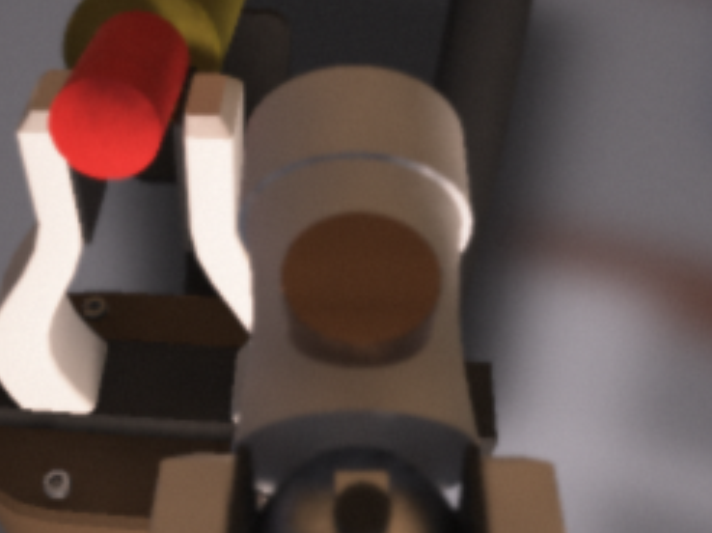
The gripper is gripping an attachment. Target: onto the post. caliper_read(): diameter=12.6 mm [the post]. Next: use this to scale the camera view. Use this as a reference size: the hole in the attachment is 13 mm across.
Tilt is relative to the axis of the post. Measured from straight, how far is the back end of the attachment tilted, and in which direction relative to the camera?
16°, away from the camera
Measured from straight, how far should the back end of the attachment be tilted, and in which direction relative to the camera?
16°, toward the camera
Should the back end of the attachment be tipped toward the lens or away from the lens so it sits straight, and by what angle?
Toward the lens, 16°
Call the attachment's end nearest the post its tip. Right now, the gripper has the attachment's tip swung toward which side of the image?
Left
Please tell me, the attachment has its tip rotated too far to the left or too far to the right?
Too far to the left.
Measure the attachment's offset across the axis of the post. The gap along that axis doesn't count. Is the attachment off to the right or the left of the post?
It's off to the right.
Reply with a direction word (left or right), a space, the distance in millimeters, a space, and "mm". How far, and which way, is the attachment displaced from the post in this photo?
right 25.7 mm
